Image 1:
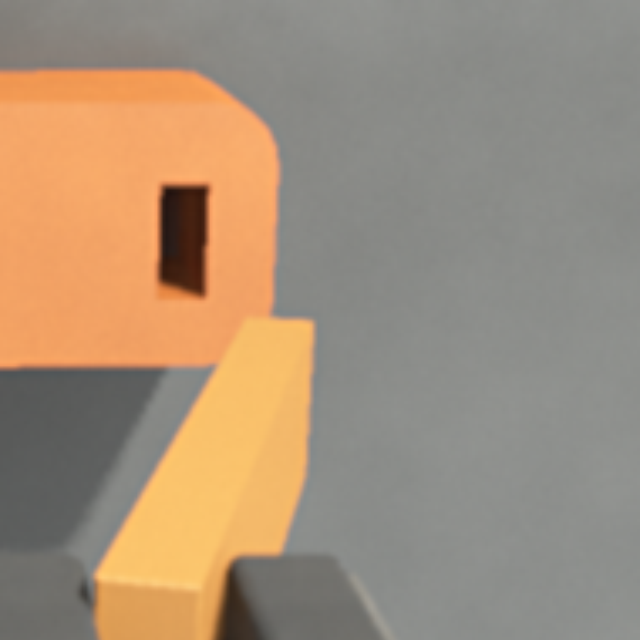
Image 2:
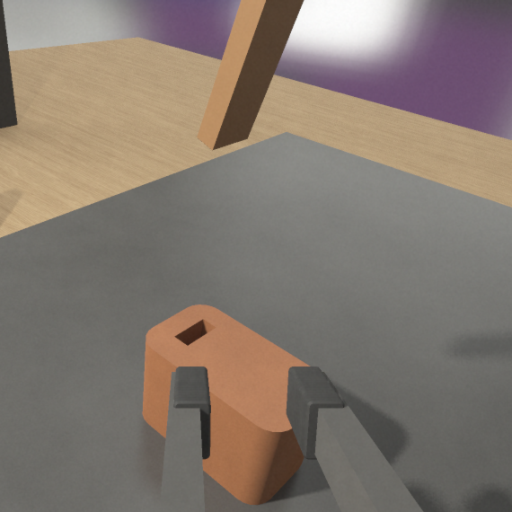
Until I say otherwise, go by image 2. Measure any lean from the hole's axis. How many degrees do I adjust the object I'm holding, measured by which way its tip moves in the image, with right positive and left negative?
12°

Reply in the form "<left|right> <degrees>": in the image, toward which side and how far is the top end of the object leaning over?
right 12

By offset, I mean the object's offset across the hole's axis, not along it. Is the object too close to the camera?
No.

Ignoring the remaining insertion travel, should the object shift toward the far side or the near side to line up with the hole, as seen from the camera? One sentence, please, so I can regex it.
It should shift toward the near side.

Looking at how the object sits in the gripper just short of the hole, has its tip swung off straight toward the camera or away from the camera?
Its tip has swung 11° away from the camera.

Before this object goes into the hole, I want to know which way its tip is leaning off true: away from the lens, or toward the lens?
Away from the lens

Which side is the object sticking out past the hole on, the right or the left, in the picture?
right
